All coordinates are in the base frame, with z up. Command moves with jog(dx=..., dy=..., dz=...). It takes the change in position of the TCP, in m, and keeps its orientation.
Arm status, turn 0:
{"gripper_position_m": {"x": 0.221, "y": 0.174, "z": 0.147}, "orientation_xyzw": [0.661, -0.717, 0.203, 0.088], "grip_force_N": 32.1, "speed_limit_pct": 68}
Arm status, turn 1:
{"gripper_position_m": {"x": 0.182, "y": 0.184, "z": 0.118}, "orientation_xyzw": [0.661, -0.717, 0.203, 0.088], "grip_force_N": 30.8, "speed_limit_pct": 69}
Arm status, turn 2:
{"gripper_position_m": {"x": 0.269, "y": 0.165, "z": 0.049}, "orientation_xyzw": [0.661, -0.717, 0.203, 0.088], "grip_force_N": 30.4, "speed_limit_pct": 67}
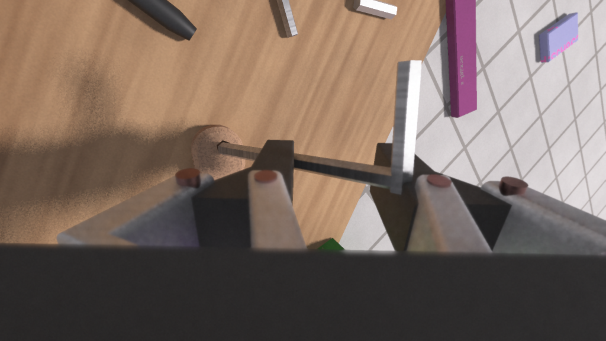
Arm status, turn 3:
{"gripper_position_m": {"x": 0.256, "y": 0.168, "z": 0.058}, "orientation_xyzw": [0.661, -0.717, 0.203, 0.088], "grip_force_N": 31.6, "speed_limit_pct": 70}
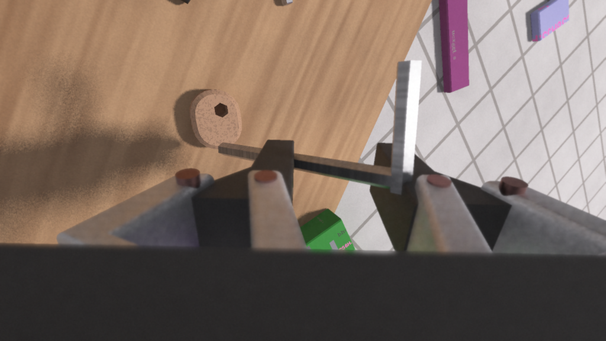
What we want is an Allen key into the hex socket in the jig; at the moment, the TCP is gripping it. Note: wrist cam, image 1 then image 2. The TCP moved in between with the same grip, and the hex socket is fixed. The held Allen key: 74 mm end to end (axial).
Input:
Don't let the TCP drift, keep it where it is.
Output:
jog(dx=0.000, dy=0.000, dz=0.000)

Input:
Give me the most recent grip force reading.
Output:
31.6 N

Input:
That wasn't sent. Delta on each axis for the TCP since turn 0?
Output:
{"x": 0.035, "y": -0.006, "z": -0.089}
